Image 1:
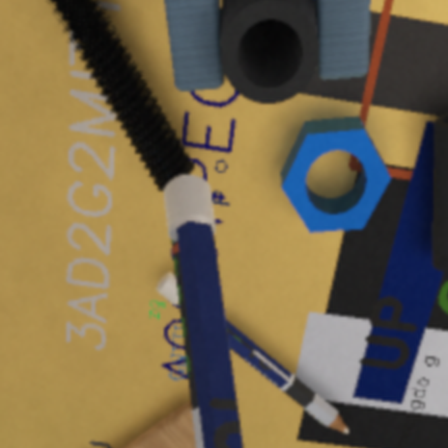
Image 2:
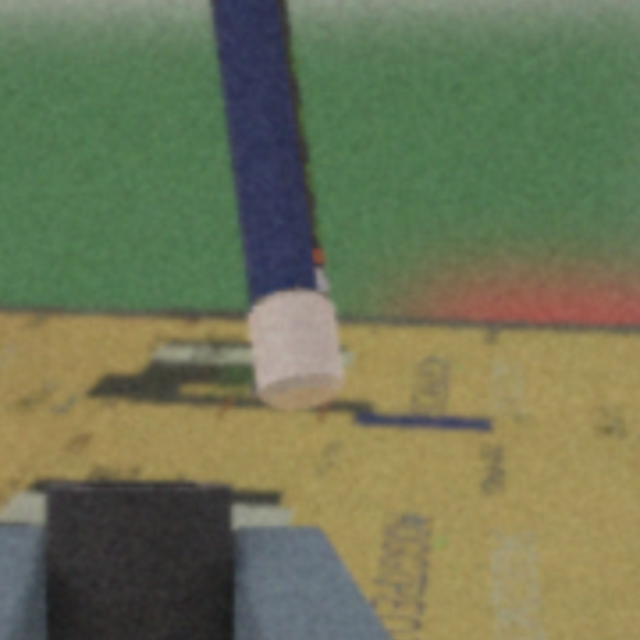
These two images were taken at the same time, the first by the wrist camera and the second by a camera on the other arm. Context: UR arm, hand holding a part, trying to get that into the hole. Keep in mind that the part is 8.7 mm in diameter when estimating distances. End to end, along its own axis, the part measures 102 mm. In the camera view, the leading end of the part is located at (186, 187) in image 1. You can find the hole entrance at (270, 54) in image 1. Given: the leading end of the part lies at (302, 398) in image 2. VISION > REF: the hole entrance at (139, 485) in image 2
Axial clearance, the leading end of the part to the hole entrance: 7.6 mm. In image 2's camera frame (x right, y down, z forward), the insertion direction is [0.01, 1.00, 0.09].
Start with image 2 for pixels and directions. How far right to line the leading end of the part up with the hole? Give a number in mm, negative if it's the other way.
-15
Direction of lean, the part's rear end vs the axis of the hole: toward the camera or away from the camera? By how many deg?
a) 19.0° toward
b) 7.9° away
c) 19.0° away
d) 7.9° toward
c
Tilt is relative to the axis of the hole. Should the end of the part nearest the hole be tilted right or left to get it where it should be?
left
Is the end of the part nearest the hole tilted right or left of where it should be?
right
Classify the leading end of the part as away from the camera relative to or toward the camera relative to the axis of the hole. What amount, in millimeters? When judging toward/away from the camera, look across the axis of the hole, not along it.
19 mm away
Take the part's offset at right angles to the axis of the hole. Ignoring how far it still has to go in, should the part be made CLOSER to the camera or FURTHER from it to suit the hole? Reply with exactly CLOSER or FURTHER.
CLOSER
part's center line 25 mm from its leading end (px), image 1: (202, 307)
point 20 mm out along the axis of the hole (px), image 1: (273, 117)
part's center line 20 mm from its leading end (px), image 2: (277, 217)
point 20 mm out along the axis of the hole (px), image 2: (137, 256)
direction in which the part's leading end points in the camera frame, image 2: [0.10, 0.97, -0.24]
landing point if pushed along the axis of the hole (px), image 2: (302, 473)
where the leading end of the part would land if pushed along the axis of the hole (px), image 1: (187, 164)
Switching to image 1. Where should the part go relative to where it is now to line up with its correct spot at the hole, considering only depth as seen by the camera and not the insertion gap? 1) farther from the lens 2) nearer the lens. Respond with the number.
2
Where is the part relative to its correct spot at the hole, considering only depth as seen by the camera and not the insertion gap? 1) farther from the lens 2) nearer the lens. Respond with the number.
1
